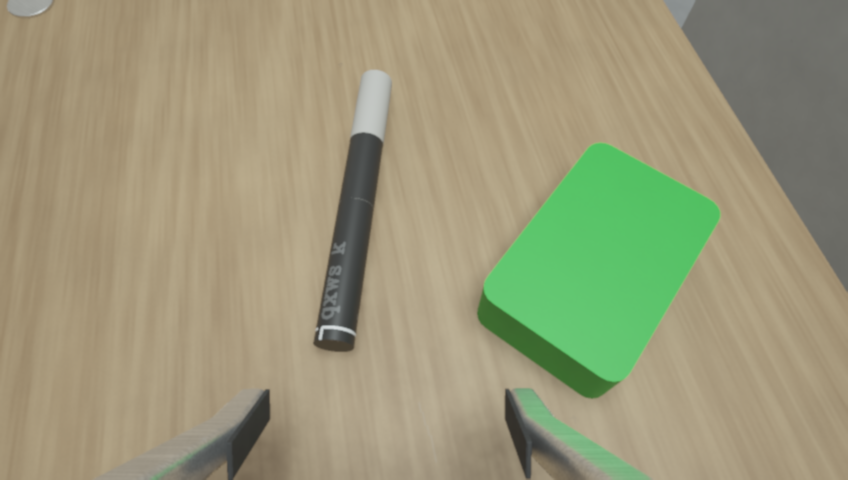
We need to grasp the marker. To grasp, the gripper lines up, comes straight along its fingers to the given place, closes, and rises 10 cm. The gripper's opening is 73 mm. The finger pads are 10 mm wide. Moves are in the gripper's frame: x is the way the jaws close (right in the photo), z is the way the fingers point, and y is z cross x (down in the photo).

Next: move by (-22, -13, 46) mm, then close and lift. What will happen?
It's held firmly, and lifts cleanly.

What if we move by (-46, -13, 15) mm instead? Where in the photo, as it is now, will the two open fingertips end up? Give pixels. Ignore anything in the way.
(142, 347) and (360, 347)

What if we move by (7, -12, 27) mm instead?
(309, 339) and (512, 339)

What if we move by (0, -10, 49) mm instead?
(303, 329) and (485, 329)
